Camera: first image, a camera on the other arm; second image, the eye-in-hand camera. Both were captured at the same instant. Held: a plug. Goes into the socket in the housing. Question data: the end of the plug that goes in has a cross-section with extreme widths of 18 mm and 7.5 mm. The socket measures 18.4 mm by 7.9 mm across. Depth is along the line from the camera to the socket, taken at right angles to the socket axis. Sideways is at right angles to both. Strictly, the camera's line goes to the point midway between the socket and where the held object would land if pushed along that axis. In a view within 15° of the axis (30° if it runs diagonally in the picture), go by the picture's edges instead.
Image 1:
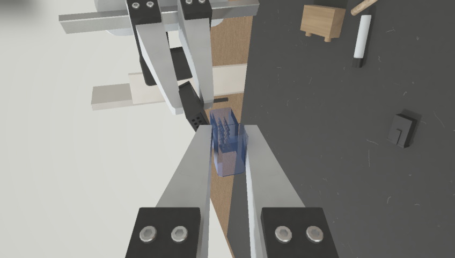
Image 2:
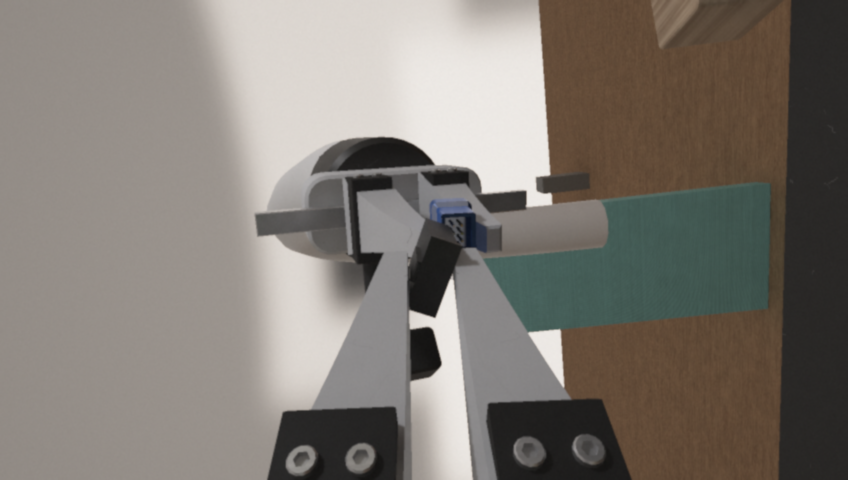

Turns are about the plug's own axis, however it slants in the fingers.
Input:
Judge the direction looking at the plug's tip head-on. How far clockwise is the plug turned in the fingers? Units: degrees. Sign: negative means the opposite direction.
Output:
-22

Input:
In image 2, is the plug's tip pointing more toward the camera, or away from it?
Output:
Away
